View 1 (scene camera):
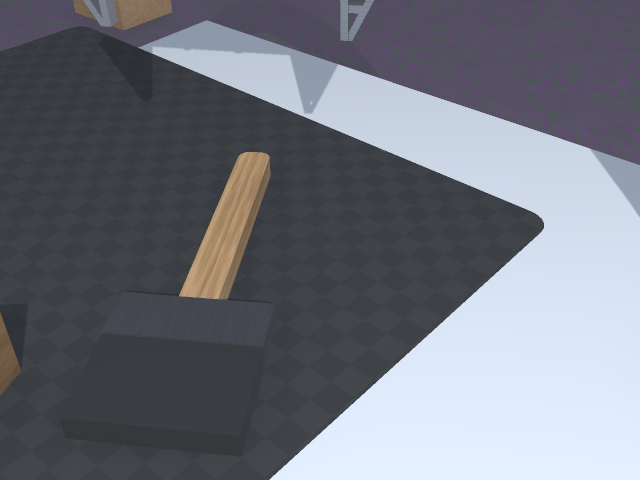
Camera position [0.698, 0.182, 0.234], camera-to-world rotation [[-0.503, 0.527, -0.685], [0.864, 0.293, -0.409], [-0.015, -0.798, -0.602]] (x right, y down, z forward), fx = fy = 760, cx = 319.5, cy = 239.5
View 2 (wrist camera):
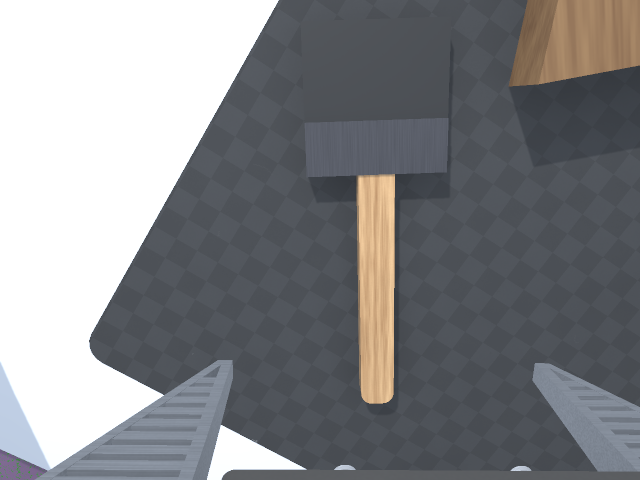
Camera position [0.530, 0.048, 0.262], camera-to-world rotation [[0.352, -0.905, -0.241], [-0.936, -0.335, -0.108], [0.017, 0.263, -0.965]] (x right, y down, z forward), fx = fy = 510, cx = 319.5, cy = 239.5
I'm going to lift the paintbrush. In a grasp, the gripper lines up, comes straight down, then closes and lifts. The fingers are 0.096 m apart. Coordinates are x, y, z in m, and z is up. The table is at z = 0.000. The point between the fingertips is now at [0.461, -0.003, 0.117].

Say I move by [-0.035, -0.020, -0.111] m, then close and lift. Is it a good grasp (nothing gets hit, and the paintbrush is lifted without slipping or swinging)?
Yes.

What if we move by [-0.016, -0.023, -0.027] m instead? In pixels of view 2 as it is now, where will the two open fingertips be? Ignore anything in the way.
[289, 387] and [539, 389]

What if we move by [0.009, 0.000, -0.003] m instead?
[242, 340] and [541, 343]

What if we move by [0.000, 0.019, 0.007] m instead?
[168, 358] and [486, 362]

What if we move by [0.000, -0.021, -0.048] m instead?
[297, 325] and [529, 327]
